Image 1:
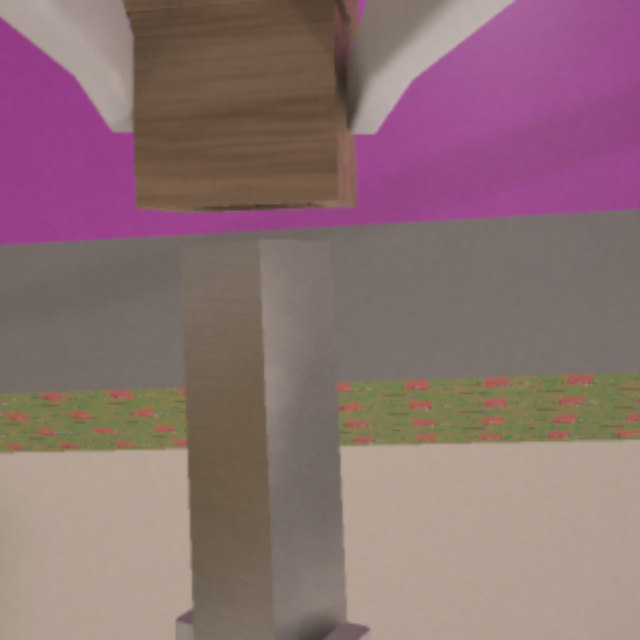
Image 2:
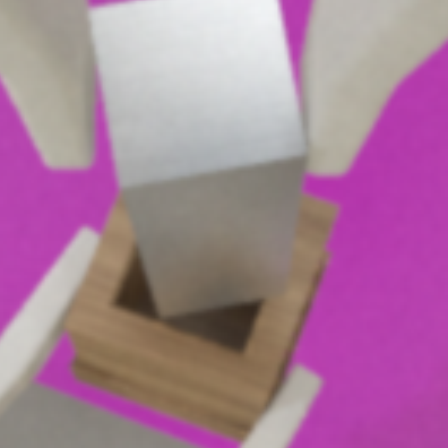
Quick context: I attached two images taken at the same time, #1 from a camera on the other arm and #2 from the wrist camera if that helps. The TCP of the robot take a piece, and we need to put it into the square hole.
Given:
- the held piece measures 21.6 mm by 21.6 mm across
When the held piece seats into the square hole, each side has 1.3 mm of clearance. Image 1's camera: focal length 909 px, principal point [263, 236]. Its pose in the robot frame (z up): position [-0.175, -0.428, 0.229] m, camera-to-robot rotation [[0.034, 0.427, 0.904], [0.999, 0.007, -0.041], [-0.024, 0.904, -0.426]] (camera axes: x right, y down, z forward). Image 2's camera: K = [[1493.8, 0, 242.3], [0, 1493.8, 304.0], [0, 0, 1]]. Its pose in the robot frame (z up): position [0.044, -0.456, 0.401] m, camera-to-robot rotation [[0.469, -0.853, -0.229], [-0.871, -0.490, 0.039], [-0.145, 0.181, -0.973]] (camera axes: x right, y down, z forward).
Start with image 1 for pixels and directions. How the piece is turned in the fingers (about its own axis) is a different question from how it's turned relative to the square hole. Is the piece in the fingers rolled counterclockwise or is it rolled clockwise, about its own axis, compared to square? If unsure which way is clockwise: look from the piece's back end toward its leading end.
Counterclockwise
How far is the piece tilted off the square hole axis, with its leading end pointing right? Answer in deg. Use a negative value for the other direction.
0
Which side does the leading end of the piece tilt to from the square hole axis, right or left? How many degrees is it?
0 deg
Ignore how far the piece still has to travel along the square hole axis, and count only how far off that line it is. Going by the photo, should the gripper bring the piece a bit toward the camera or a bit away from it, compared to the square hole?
A bit toward the camera, 2.1 mm.
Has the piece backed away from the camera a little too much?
Yes
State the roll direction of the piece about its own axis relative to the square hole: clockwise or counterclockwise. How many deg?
Counterclockwise, 31 deg
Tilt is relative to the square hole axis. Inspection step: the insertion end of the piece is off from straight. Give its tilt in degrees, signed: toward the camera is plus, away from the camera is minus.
-3°
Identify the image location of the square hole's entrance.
[255, 207]
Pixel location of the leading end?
[255, 243]
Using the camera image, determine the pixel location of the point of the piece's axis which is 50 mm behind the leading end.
[265, 493]
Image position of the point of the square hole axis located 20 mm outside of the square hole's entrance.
[258, 307]
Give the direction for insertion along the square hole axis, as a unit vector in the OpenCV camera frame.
[-0.03, -1.00, 0.00]
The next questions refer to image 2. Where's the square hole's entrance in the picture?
[203, 265]
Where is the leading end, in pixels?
[211, 245]
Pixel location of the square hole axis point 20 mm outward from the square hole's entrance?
[204, 235]
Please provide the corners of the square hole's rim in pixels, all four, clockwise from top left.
[164, 179], [292, 227], [244, 353], [113, 303]
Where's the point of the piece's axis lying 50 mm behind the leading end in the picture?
[204, 166]
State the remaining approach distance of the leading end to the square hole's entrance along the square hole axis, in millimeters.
7.2 mm
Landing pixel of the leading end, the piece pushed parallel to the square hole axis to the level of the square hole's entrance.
[210, 255]
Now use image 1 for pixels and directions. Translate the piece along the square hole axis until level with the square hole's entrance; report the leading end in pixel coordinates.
[254, 207]
